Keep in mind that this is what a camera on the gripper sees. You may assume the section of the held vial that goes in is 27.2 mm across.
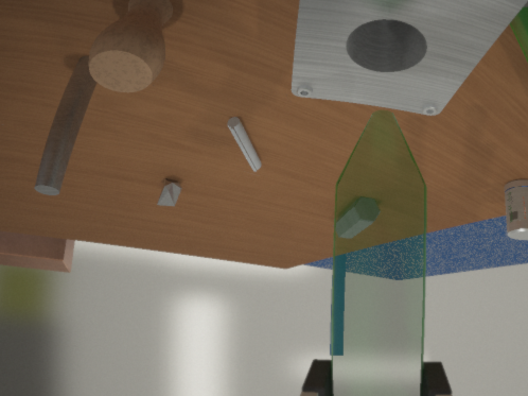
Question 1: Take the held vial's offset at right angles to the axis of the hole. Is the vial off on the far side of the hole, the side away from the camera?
Yes
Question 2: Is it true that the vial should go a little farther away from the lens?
No
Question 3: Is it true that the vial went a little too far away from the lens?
Yes
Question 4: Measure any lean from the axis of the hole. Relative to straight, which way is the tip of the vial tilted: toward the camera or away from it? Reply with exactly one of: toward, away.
toward
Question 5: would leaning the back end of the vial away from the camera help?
no
